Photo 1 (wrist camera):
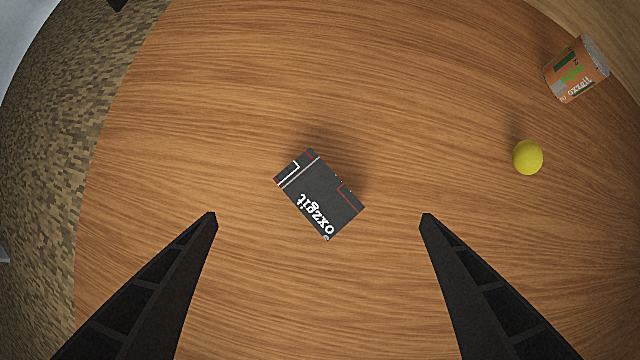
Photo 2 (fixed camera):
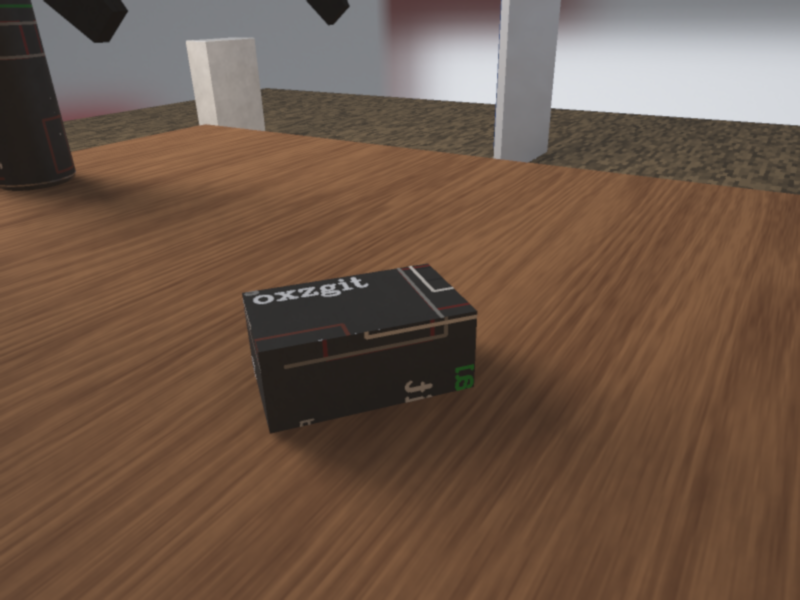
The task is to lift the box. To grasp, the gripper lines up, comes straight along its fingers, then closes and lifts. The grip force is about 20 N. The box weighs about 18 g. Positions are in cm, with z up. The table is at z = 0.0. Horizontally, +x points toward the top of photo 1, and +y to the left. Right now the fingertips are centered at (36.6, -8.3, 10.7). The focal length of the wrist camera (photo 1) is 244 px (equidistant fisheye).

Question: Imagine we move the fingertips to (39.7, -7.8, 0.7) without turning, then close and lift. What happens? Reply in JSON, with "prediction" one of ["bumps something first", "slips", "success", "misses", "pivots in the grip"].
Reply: {"prediction": "success"}

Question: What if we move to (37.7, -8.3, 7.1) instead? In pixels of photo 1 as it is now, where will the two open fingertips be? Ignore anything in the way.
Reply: (242, 204) and (397, 204)

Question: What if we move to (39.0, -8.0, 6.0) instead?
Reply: (243, 186) and (386, 187)

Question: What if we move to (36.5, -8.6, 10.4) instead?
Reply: (225, 221) and (423, 222)

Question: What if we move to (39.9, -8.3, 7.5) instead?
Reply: (241, 167) and (396, 168)

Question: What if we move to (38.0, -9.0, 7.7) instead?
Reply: (250, 197) and (410, 198)

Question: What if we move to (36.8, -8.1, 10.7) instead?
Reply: (214, 214) and (417, 215)

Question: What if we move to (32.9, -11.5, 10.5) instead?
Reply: (286, 302) and (473, 288)

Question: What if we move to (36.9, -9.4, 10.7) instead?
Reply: (239, 214) and (441, 213)
